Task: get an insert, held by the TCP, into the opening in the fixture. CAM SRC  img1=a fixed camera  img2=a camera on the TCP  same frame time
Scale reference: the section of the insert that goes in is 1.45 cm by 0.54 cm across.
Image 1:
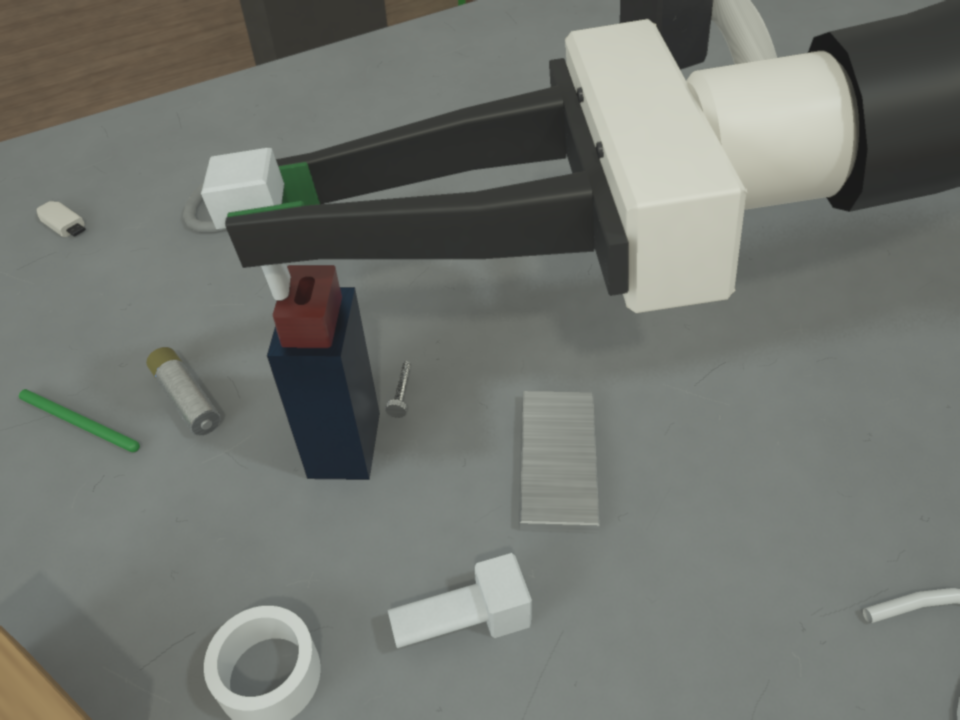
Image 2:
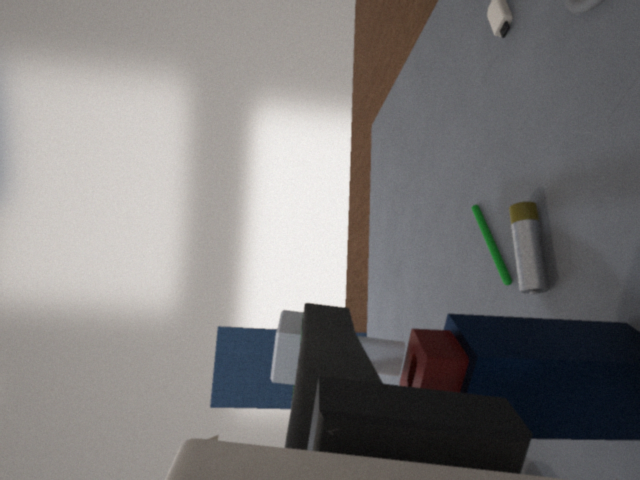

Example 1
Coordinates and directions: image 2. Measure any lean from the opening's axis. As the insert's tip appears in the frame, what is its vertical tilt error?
Tip tilted down
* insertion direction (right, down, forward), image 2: [0.99, 0.07, 0.11]
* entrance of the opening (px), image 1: (304, 290)
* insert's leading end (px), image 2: (401, 359)
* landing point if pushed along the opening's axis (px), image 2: (406, 359)
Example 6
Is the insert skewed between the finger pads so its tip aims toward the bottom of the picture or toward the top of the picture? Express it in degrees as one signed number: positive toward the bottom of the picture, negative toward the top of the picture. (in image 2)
0.0
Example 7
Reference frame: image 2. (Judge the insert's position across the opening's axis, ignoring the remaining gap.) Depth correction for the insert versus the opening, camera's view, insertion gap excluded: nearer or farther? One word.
nearer
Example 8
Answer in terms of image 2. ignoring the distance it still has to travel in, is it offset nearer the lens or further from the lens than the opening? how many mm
further from the lens, 6.2 mm
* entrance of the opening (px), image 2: (412, 371)
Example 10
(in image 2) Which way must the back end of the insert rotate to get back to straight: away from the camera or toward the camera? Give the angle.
Toward the camera, 2.9°
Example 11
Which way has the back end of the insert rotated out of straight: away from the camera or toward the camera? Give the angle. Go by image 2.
Away from the camera, 2.9°
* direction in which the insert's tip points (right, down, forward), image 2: [0.99, 0.13, 0.04]
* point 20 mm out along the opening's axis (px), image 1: (293, 247)
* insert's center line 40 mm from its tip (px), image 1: (246, 193)
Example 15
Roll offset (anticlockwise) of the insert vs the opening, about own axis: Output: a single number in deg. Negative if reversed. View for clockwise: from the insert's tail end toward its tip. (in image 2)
+7.7
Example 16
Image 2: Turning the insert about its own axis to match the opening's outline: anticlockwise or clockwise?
clockwise
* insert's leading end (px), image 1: (282, 286)
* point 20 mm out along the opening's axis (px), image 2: (359, 370)
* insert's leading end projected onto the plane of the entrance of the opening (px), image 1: (283, 290)
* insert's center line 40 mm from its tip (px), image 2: (300, 346)
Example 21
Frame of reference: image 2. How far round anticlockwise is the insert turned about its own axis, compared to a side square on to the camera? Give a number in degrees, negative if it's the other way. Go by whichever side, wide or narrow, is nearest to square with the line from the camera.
-28.5
